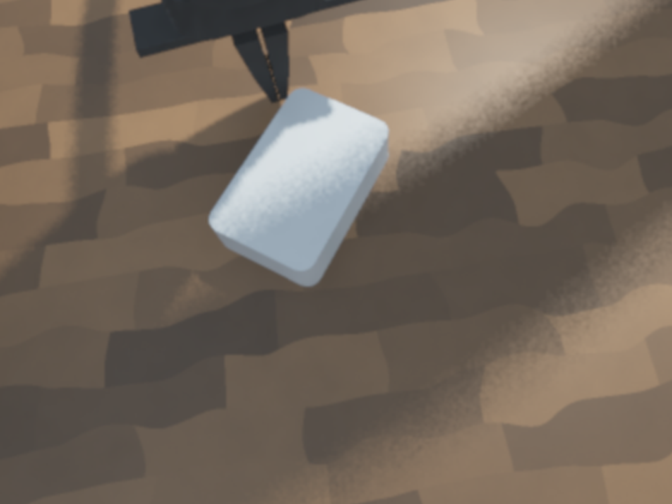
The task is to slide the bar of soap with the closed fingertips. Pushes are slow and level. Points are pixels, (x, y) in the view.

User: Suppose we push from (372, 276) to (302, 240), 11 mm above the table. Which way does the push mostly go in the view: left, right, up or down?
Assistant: left

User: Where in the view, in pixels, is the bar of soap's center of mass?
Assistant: (304, 184)

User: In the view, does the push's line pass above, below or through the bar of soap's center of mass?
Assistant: Below it

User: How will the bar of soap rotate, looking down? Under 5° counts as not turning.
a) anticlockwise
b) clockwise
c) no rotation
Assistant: b
